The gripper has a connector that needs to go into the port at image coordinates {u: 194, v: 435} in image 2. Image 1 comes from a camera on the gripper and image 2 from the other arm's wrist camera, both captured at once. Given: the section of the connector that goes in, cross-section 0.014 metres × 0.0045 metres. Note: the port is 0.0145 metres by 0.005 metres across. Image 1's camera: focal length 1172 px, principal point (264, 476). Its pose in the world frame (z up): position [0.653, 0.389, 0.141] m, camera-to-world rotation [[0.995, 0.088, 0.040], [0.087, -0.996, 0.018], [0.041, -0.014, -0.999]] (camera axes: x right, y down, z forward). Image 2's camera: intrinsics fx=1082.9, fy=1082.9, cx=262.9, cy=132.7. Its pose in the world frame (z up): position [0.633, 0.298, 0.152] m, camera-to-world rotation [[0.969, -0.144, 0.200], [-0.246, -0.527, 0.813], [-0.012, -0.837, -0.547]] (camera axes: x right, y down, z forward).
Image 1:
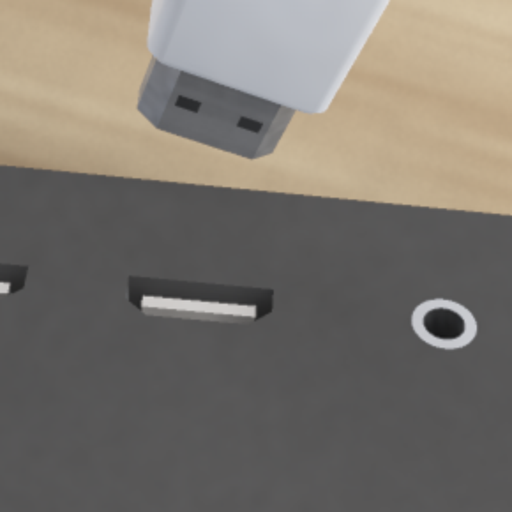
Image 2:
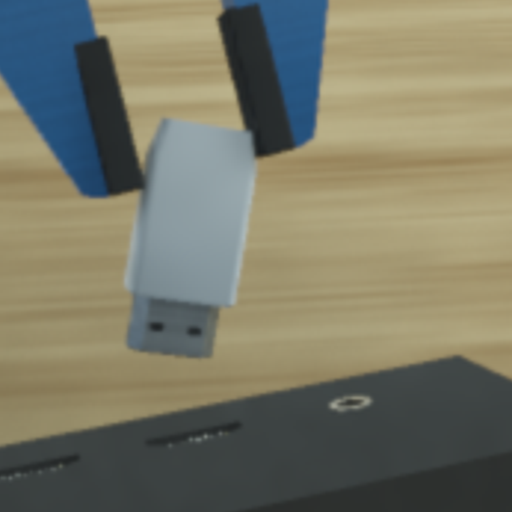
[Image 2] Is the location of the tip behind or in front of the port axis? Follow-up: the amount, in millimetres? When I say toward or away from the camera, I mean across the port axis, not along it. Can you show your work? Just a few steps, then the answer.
Image 2: tip at (169, 352), port at (194, 435)
Image 1: tip at (205, 129), port at (199, 300)
Let g be the gap along the axis, d the offset away from image 2's camera, and s the offset to the right in image 2
s ≈ -2.0 mm
In image 2 it looks 13.3 mm out along the axis: 0.97 g + 0.26 d = 13.3
In image 1 it looks 16.5 mm out along the axis: 0.68 g + 0.72 d - 0.1 s = 16.5
Solving: g = 10.2 mm, d = 13.0 mm
Final answer: behind, 13.0 mm
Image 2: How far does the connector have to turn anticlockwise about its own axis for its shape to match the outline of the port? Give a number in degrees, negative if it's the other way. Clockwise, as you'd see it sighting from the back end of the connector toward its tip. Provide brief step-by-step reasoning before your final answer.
Across its tip, its midline runs from (126, 347) to (211, 357)
Matched to the port, that would run from (125, 347) to (211, 357)
So it's rolled about 2° anticlockwise
Final answer: -2
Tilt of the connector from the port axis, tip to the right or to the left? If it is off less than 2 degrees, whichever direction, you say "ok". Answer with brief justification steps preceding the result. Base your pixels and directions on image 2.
Tip at (169, 352)
30 mm back along its center line: (199, 168)
If it were straight, that would be at (141, 168)
The difference has a component of 57.1 px to the right
At about 6.24 px/mm, that's 57.1 / 6.24 = 9.2 mm
Its back end leans asin(9.2 / 30) = 18° that way, so its tip points to the left
Final answer: left
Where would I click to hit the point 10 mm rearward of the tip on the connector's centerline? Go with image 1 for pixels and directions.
(242, 51)
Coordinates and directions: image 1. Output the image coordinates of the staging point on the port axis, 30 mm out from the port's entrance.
(213, 34)
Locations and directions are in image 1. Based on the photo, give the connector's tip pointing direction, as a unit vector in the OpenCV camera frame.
[-0.38, 0.47, 0.80]
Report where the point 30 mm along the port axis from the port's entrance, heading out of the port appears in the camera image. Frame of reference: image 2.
(165, 236)
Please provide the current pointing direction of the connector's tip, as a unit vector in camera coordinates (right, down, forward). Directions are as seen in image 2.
[-0.16, 0.99, -0.01]
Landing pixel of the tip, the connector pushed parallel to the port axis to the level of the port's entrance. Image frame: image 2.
(178, 416)
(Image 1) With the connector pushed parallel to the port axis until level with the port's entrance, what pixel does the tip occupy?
(201, 209)
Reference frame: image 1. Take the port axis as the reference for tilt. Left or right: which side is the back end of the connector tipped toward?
Right
